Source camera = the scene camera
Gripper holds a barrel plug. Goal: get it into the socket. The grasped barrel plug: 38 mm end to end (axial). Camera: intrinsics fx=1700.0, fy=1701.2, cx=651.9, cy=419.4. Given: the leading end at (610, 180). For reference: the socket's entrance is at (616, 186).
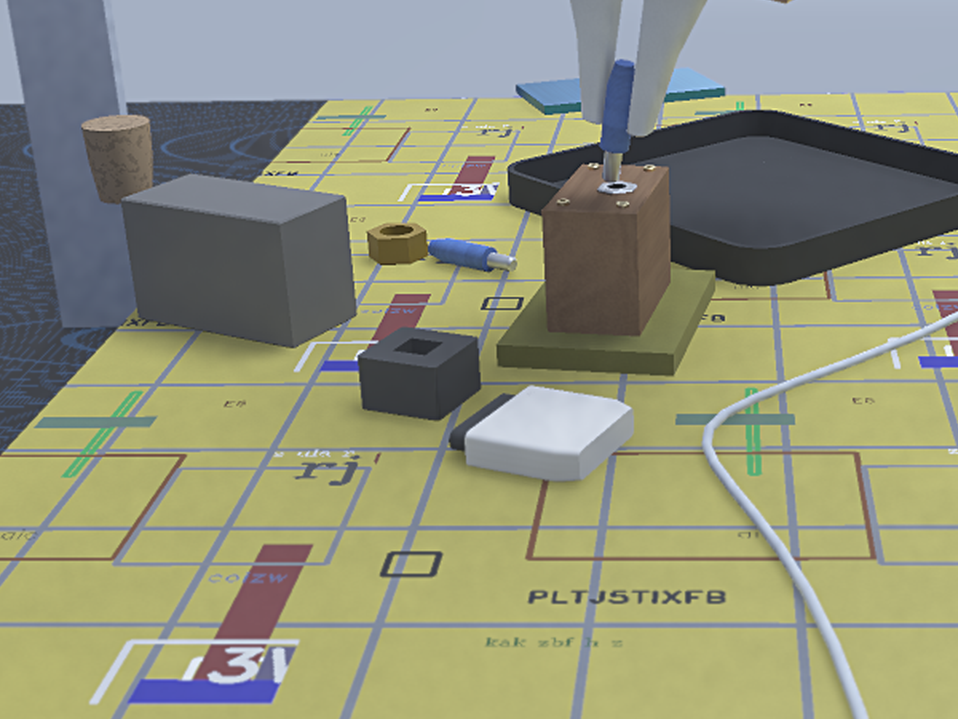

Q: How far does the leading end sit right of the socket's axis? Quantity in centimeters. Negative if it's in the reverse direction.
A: -0.21
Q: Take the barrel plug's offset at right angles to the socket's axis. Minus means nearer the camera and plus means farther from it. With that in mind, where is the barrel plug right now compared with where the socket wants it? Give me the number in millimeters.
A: -3.4 mm
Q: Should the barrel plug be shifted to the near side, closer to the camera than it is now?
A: No
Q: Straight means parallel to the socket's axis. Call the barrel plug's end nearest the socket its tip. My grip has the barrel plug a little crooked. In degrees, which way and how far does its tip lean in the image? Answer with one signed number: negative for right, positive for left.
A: 8°
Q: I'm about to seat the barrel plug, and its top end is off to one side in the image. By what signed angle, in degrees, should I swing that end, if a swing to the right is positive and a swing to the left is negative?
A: -8°
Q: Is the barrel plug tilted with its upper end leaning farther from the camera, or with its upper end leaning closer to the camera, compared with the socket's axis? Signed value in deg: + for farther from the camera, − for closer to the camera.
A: -7
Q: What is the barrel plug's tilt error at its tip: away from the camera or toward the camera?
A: The tip is off by 7° away from the camera.
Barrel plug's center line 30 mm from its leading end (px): (621, 89)
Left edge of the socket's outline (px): (607, 186)
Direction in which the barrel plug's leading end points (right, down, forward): [-0.13, 0.86, 0.50]
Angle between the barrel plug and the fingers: 0°
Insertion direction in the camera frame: [0.02, 0.92, 0.40]
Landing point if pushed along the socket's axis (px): (610, 189)
